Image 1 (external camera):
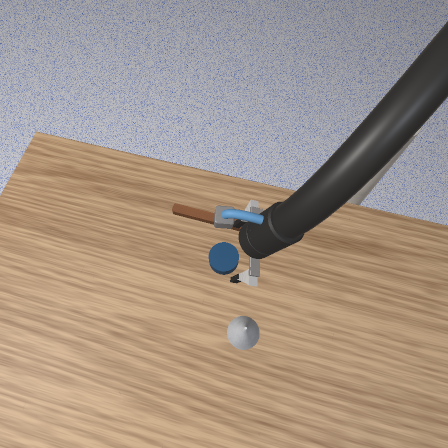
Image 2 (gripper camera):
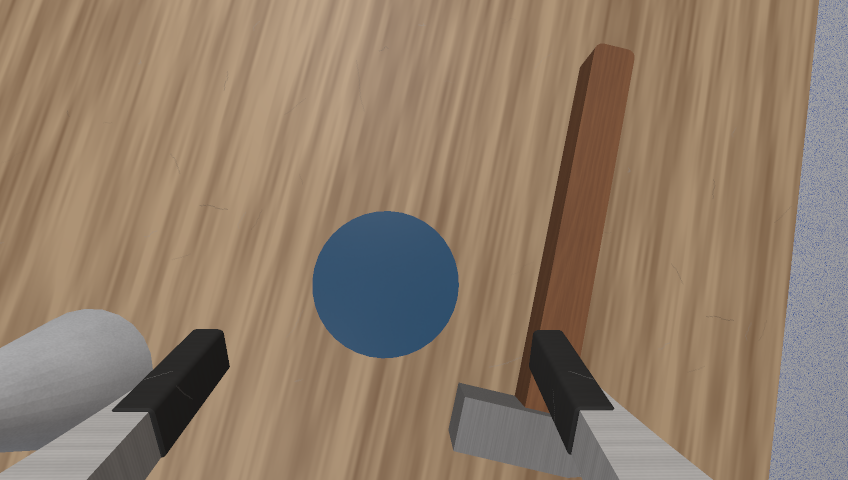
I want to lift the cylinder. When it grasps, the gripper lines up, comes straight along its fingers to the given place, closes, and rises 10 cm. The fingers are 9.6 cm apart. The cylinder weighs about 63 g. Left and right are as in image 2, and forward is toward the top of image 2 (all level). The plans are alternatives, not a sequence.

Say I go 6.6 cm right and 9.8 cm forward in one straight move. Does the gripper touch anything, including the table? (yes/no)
no

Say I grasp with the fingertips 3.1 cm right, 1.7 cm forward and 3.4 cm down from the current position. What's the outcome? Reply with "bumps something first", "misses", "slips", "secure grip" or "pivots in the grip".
bumps something first

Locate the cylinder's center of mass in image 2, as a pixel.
(388, 282)

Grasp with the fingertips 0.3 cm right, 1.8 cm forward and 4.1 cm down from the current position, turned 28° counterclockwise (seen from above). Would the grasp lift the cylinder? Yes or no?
Yes

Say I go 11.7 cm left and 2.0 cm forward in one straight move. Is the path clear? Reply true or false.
true

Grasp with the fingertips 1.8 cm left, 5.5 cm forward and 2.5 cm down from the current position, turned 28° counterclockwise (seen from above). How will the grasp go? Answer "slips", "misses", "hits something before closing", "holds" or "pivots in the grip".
misses

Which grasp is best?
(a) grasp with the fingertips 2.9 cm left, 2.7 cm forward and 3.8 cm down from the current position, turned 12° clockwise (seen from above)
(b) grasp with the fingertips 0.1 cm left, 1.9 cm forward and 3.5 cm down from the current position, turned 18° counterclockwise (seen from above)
(b)

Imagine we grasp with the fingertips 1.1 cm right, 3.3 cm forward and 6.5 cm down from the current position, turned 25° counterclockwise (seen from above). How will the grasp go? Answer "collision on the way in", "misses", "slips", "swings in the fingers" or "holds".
collision on the way in

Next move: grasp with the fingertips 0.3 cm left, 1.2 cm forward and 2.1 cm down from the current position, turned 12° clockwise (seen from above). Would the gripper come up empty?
Yes.

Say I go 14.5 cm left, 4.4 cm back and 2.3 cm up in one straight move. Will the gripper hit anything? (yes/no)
yes

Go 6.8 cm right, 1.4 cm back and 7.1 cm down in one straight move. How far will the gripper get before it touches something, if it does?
About 4.3 cm

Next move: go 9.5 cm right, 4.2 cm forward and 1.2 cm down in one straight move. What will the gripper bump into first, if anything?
Nothing
